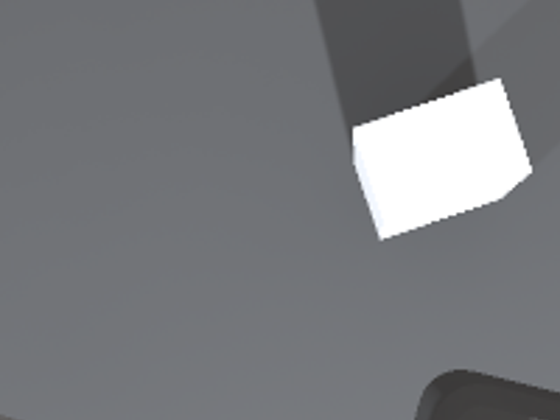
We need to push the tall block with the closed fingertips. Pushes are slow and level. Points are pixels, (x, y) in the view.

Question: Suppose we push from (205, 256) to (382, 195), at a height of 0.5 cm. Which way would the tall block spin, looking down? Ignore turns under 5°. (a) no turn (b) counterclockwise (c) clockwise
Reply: a
